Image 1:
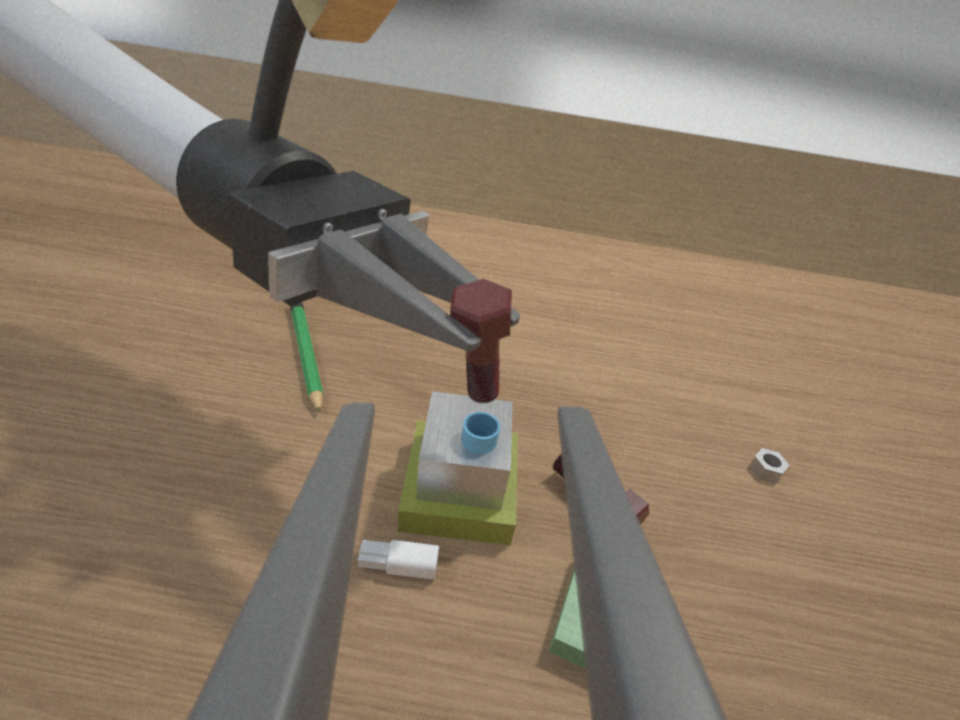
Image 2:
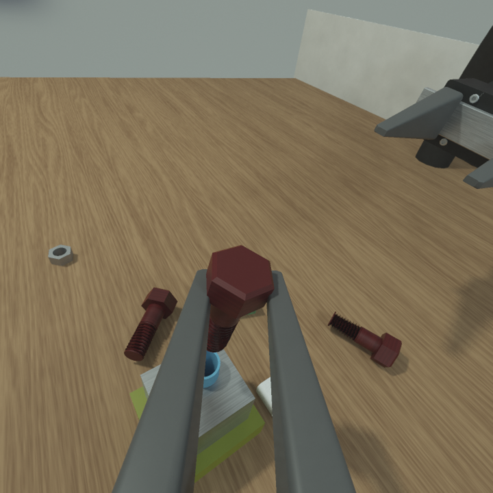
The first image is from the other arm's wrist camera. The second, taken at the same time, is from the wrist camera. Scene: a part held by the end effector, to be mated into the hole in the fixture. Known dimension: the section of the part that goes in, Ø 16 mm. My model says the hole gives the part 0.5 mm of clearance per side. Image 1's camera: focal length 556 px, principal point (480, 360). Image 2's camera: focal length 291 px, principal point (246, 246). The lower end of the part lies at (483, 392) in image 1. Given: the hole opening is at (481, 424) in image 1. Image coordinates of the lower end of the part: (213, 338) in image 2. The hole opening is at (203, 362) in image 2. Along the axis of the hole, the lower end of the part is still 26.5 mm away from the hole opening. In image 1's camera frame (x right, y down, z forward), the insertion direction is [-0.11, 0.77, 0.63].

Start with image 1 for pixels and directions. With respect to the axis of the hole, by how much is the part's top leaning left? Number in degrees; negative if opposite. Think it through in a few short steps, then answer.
Tip at (483, 392)
50 mm back along its center line: (481, 314)
If it were straight, that would be at (497, 307)
The difference has a component of 13.9 px left
At about 2.33 px/mm, that's 13.9 / 2.33 = 6.0 mm
Its top leans asin(6.0 / 50) = 7° that way, so its tip points right
Answer: 7

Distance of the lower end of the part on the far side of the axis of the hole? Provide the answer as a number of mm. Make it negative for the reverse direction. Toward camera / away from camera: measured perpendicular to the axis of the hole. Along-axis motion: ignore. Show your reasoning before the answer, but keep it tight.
Image 1: tip at (483, 392), hole at (481, 424)
Image 2: tip at (213, 338), hole at (203, 362)
Let g be the gap along the axis, d the offset away from image 1's camera, and s the offset to the right in image 1
s ≈ -2.0 mm
In image 1 it looks 15.8 mm out along the axis: 0.7 g + 0.72 d = 15.8
In image 2 it looks 4.3 mm across the axis (right is positive): -0.88 d - 0.47 s = 4.3
Solving: g = 26.5 mm, d = -3.8 mm
Answer: -3.8

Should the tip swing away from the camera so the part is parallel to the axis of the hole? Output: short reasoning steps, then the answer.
If it were straight, the part would be seen about 48° from end-on
It's seen about 42° from end-on
Its top leans 48 - 42 = 6° toward the camera, so its tip points away from the camera
Answer: No
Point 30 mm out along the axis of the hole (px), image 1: (489, 382)
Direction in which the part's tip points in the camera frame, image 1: [0.02, 0.71, 0.71]
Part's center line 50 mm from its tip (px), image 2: (237, 282)
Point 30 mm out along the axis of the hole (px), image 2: (205, 335)
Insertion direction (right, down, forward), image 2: [-0.12, 0.74, 0.66]
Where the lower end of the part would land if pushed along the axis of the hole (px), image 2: (211, 362)
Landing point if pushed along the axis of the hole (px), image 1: (477, 429)

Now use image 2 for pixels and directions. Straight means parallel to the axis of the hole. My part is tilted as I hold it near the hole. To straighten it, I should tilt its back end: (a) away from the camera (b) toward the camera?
a

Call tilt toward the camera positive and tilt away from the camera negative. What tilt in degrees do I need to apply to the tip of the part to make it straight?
+3°
